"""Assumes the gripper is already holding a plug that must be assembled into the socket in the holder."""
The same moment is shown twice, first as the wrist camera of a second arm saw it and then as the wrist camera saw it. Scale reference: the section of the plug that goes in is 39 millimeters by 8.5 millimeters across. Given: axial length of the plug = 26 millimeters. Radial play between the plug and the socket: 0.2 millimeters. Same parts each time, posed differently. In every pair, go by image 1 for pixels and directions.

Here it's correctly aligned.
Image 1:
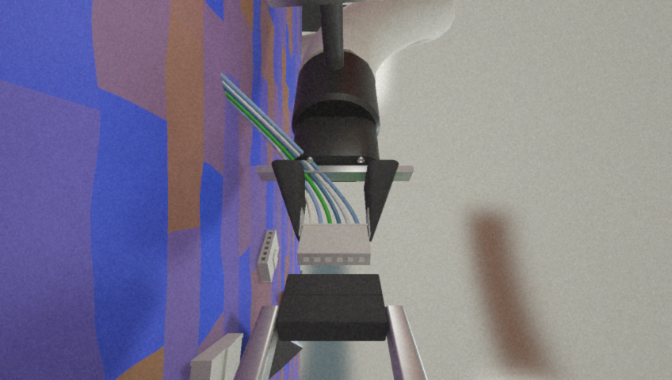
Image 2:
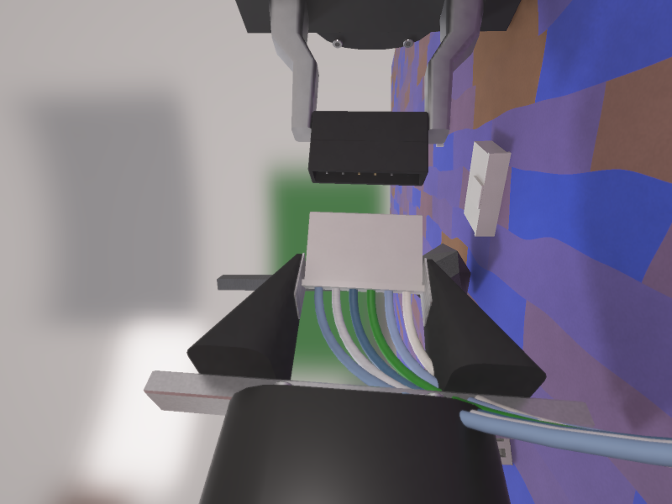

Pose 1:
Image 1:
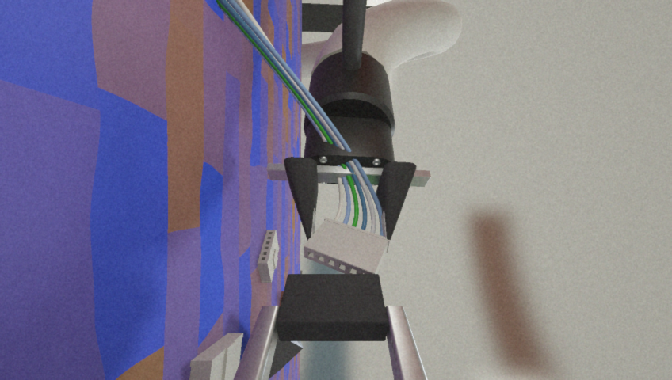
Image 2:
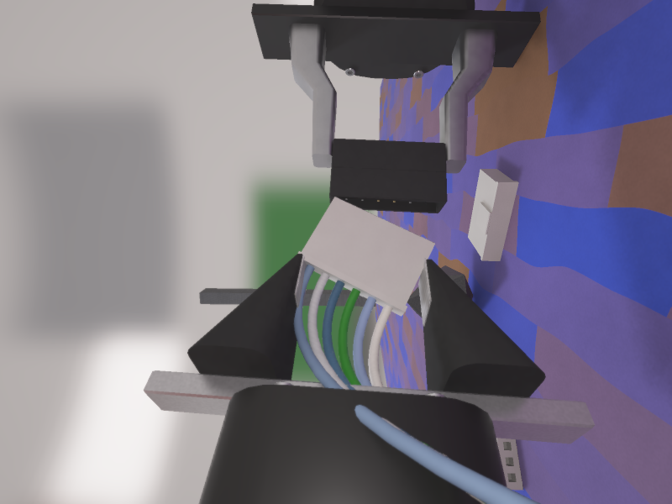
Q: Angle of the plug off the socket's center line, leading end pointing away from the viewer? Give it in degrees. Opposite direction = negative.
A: 3.5

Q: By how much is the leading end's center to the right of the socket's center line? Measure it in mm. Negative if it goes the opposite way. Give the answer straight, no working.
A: 1.3

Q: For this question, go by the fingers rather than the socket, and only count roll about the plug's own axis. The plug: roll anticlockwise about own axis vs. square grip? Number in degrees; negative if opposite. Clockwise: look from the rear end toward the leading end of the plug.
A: -0.9

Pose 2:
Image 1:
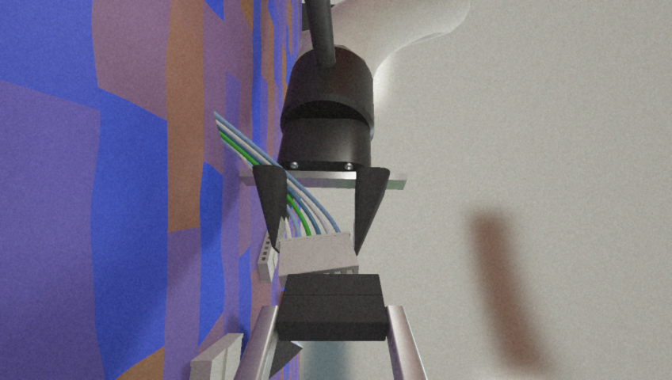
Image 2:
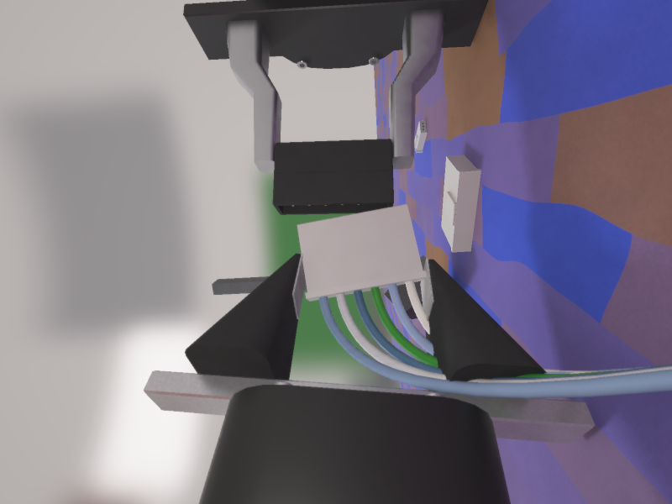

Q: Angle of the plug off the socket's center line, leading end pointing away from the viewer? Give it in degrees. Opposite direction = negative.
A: 0.3

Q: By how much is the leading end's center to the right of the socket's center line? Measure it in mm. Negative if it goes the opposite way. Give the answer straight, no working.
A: -6.6

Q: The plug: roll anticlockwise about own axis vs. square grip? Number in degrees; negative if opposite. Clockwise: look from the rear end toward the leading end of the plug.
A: 0.1

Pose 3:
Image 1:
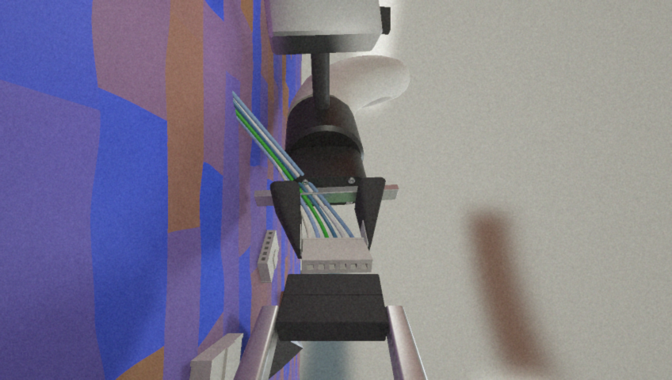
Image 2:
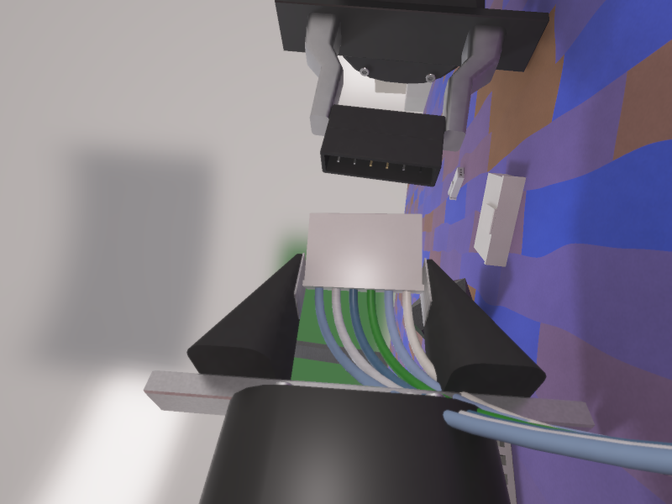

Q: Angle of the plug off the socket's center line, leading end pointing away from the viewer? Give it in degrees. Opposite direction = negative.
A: -13.0

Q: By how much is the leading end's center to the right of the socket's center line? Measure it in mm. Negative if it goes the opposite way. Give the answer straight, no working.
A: 2.0

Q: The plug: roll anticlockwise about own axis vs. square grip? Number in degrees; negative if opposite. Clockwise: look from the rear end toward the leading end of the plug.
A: 4.1

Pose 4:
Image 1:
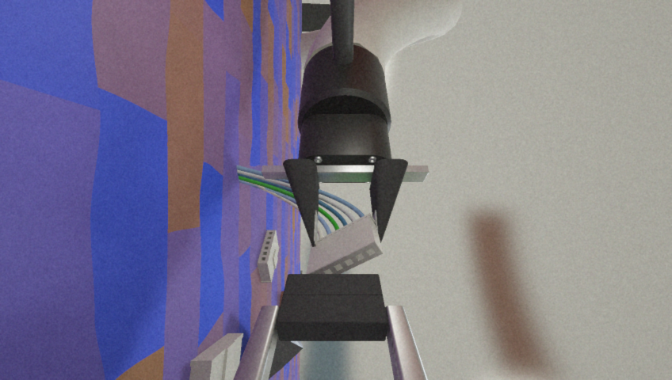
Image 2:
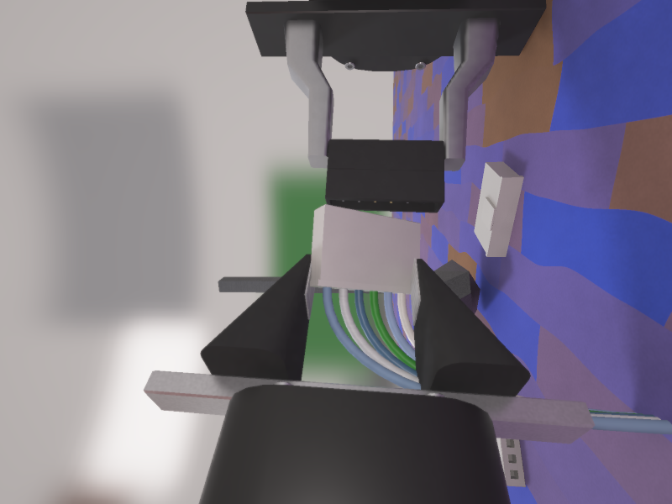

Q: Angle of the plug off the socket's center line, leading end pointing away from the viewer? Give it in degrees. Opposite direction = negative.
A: -4.4

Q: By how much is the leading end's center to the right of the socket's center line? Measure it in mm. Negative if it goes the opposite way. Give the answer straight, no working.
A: 4.9

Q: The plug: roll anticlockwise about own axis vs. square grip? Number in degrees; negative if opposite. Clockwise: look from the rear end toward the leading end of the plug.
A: -31.2

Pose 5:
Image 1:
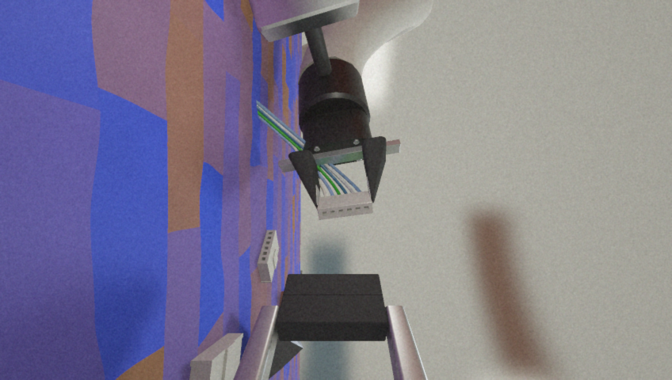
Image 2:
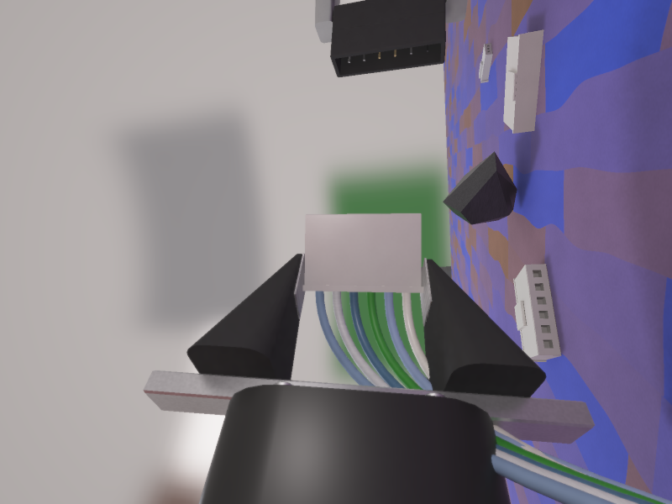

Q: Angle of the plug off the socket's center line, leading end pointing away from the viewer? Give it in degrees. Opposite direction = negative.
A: -11.5

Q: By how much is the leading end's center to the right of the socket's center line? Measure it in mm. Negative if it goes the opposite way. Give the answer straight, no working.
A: 6.9

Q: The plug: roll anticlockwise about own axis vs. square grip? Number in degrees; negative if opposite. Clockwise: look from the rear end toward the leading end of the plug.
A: 2.3
